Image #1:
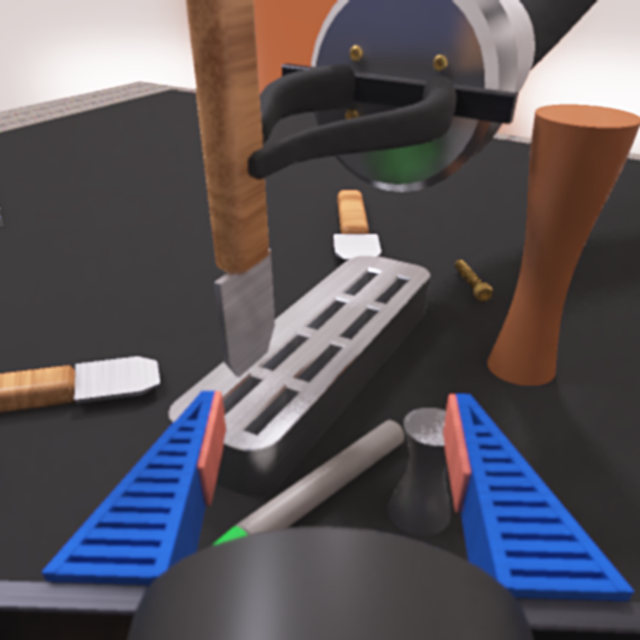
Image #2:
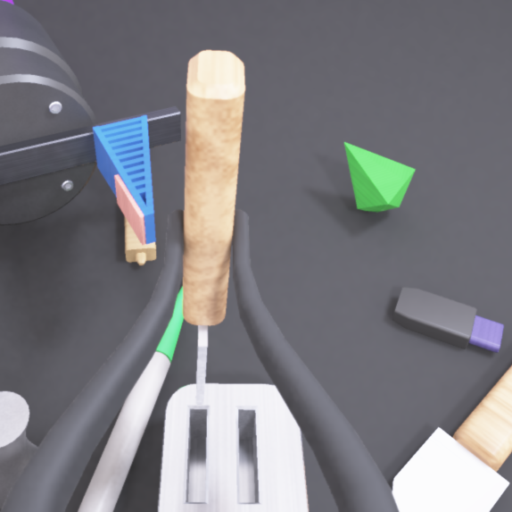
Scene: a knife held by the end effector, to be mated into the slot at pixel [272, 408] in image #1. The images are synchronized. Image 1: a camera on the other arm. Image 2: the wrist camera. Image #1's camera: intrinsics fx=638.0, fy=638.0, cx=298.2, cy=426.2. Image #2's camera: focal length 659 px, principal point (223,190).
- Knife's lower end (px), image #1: (252,364)
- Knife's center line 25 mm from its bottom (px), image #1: (246,295)
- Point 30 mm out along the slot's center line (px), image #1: (270,336)
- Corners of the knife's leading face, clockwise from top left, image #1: (236,377), (264,351), (267,352), (239,378)
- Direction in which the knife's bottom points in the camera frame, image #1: [0.03, 0.79, 0.61]
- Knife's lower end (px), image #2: (200,378)
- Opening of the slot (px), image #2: (197,451)
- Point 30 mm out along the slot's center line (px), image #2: (196,399)
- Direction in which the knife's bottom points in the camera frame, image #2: [-0.05, 0.76, 0.65]
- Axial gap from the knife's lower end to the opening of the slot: 2.44 cm
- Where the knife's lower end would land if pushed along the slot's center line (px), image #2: (200,421)
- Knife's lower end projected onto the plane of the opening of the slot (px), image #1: (255,423)
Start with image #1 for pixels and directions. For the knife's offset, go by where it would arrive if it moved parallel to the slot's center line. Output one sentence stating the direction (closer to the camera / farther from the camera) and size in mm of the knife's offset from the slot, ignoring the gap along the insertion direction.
The knife is 8.3 mm closer to the camera.
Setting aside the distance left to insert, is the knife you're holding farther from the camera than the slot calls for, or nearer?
Nearer
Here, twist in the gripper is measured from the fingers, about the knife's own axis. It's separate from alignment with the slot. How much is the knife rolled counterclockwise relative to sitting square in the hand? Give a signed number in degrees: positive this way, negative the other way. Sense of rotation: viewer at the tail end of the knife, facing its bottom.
0
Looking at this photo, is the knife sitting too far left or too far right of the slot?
It's sitting too far left.
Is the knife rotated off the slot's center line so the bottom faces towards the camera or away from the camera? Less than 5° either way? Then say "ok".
ok
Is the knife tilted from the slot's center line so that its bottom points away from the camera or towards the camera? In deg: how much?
1° towards
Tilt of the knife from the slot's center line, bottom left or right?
Right
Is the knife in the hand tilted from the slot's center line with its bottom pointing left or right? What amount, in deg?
2° right
